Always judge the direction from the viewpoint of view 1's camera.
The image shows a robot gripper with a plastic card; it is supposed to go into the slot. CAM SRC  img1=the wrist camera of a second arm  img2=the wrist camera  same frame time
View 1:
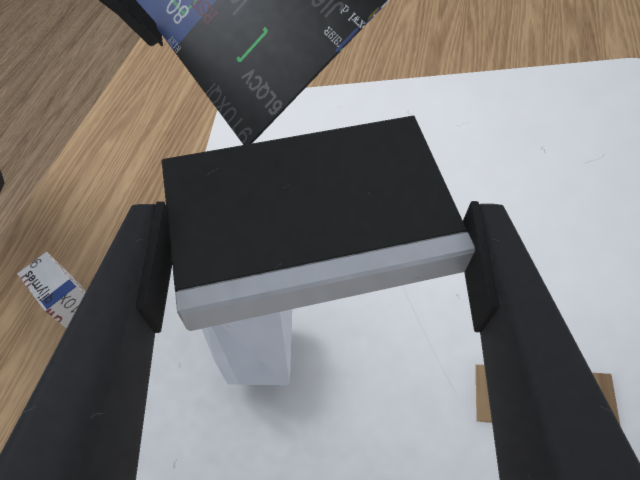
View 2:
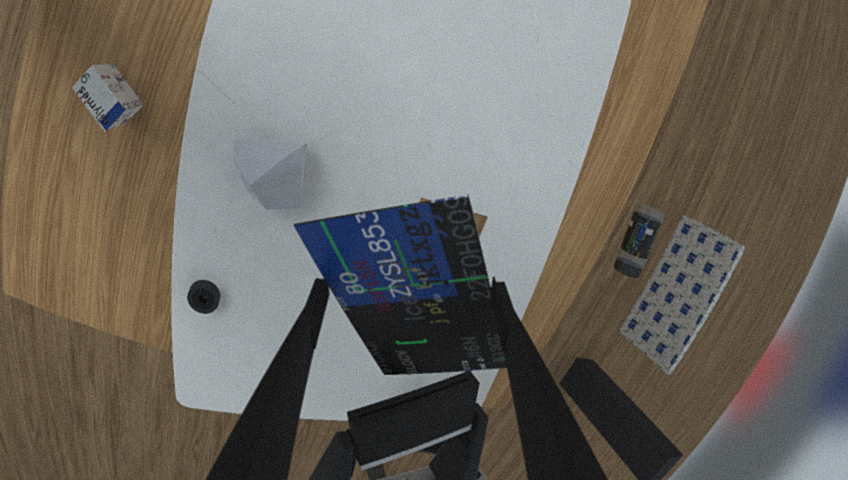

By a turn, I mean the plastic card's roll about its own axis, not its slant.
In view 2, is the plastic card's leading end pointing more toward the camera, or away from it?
Away

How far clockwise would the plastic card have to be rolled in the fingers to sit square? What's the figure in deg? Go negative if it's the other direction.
+7
